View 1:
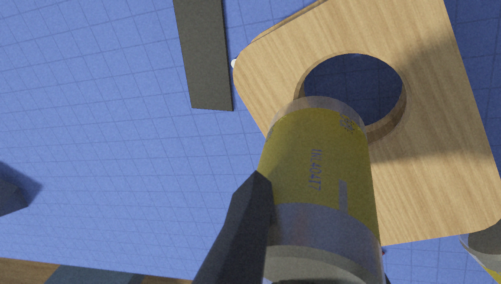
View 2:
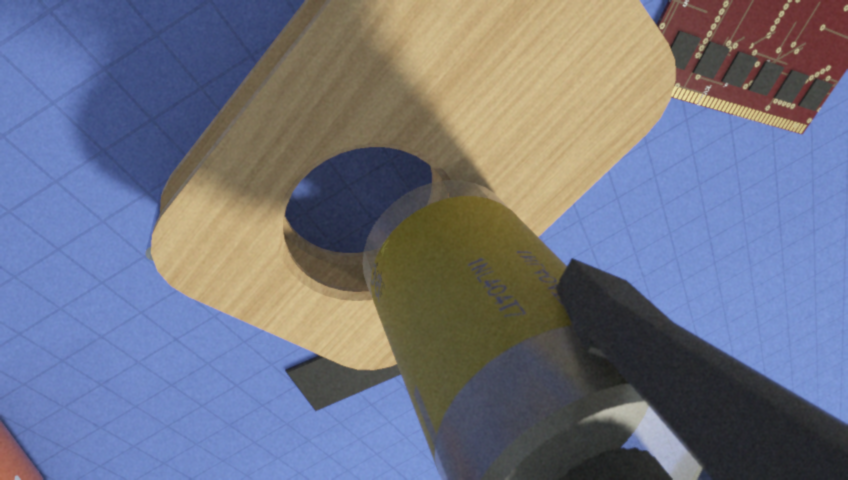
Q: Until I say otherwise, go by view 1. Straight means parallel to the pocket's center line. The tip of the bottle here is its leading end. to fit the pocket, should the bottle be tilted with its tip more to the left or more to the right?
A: right
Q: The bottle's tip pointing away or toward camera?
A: toward
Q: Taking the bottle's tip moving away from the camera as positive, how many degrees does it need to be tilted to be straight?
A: 3°
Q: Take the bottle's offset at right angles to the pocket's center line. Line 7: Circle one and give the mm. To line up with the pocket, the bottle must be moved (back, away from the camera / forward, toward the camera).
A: Forward, toward the camera, 16.5 mm
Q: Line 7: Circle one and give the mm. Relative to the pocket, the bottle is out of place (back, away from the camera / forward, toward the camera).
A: Back, away from the camera, 16.5 mm
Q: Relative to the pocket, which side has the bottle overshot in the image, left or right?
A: Left
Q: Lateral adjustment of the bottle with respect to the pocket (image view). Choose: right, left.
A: Right
